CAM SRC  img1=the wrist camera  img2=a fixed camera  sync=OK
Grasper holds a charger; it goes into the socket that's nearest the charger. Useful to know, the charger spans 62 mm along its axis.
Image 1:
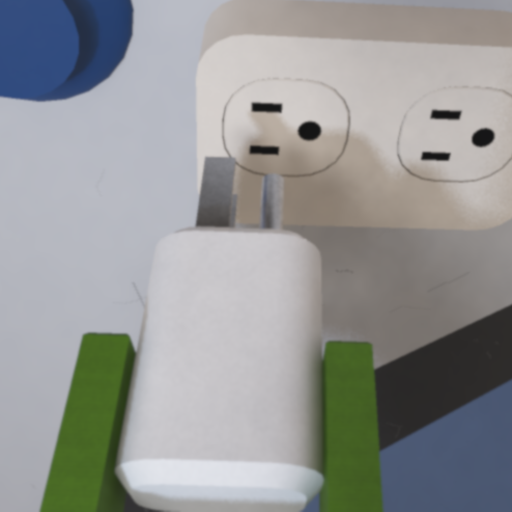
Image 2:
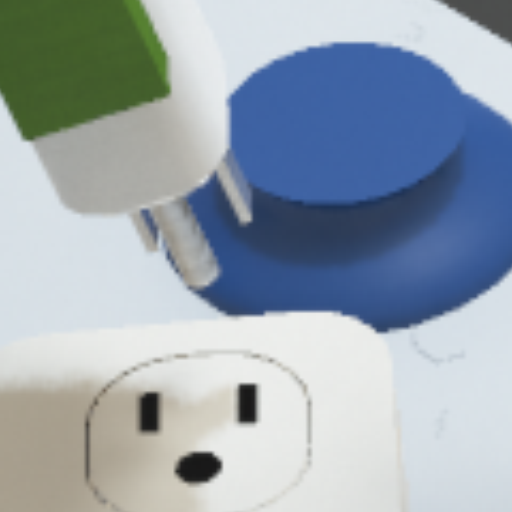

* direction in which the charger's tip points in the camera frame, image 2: [0.27, 0.73, 0.63]
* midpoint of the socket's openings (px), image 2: (198, 435)
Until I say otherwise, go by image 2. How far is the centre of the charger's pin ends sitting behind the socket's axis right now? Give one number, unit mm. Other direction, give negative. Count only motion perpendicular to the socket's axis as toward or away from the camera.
9.2
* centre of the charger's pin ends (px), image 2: (201, 249)
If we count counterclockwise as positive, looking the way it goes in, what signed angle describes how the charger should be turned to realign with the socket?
-2°
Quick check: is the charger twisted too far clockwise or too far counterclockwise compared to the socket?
counterclockwise
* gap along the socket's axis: 23.6 mm
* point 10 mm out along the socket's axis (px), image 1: (287, 153)
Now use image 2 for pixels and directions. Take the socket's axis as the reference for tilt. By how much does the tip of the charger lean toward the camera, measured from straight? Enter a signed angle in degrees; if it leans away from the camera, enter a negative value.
4°
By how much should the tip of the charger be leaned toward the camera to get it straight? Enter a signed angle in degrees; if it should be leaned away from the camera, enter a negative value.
-4°
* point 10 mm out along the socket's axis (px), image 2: (189, 379)
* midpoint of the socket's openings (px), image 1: (286, 130)
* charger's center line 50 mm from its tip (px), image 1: (225, 420)
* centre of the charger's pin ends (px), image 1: (246, 177)
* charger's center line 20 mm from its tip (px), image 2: (145, 133)
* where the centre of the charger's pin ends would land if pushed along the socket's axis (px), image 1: (248, 117)
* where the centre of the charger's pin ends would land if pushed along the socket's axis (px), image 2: (222, 383)
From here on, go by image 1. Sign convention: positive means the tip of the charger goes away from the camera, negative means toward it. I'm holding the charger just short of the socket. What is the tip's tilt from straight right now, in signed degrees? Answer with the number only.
-14
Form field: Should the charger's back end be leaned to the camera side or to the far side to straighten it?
The back end should be leaned 14° to the camera side.
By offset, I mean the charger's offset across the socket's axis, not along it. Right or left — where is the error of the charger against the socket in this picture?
Left
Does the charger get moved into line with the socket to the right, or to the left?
right
